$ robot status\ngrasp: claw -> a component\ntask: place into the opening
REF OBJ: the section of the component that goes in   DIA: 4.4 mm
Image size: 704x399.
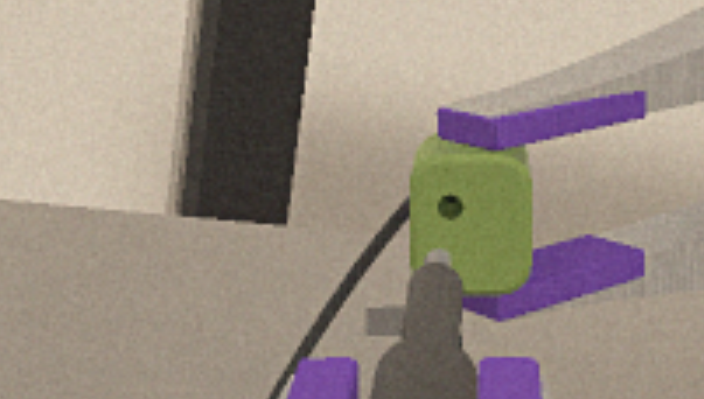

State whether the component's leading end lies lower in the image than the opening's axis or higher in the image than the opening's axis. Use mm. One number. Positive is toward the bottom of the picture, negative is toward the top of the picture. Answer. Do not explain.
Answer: -5.3

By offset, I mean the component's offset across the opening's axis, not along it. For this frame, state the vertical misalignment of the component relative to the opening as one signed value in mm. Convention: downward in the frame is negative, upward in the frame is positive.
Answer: +5.3 mm

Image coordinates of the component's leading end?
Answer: (438,262)

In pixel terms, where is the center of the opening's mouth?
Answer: (450,207)

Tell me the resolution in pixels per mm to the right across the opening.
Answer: 5.1

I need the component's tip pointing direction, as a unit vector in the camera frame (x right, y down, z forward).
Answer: [0.02, -0.32, 0.95]

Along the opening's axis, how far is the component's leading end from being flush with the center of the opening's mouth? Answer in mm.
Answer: Hard to tell when looking along the axis: probably 45 to 75 mm. A look from the side would help.

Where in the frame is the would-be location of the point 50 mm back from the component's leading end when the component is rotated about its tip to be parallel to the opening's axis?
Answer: (425,371)

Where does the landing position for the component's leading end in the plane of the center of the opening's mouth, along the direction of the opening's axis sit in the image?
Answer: (448,180)

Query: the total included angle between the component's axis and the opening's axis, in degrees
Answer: 0°
